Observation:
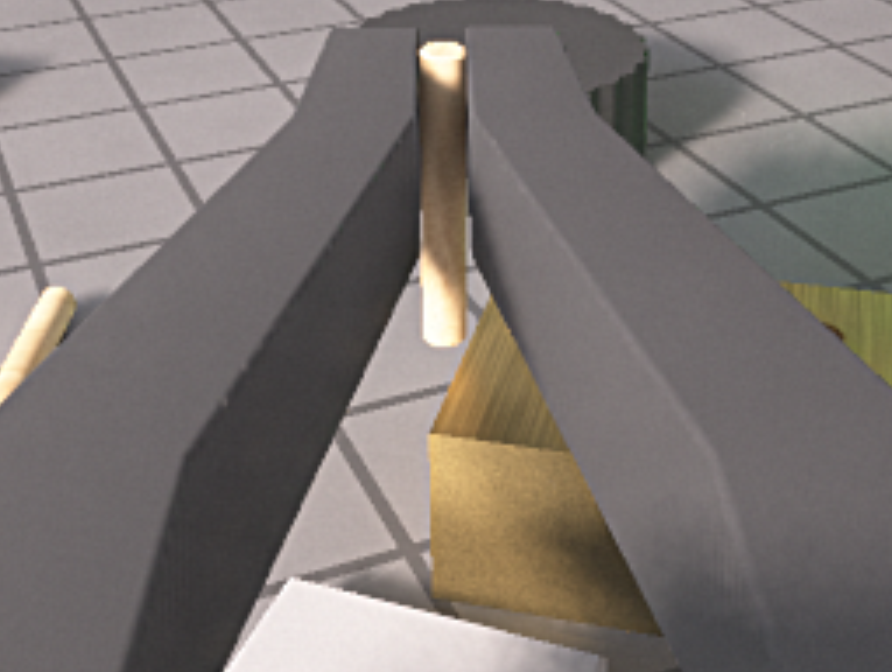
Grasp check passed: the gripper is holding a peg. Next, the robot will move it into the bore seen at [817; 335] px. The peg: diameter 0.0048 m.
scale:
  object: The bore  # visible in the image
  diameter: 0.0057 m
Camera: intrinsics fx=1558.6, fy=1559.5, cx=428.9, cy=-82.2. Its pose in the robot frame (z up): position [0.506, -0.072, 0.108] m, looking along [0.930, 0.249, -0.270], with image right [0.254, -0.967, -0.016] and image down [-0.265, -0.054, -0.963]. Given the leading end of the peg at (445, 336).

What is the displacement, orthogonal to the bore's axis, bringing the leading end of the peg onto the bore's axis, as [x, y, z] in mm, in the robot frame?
[9.7, -38.6, 0.0]
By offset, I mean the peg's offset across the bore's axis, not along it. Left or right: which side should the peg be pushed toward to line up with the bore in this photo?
right
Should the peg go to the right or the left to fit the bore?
It should go to the right.
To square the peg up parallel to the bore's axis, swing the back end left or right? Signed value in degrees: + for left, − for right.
0
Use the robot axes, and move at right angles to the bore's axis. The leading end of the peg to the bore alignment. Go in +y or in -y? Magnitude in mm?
-y, 38.6 mm
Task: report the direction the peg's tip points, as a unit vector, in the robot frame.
[0.01, 0.01, -1.00]
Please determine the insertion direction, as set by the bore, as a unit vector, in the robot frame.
[0.00, 0.00, -1.00]
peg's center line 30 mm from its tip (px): (443, 76)
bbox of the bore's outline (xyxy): [790, 321, 844, 349]
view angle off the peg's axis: 59 deg
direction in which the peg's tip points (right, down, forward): [0.01, 0.96, 0.28]
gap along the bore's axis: 0.2 mm
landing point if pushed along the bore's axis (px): (445, 337)
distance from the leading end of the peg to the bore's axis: 39.8 mm
